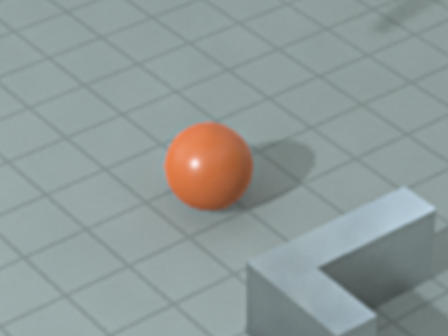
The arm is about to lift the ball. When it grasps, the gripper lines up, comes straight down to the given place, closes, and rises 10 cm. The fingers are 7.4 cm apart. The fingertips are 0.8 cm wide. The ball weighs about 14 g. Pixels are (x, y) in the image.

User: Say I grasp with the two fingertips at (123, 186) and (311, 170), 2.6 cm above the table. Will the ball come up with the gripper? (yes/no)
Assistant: no
